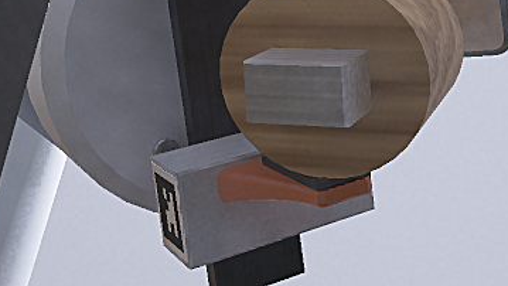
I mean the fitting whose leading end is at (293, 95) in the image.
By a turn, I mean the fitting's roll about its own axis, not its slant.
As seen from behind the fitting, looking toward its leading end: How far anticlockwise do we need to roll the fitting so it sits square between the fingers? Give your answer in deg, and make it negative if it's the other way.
-6

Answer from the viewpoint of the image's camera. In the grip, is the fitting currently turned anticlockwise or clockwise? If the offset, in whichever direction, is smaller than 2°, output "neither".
Clockwise

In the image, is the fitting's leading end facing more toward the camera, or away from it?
Toward
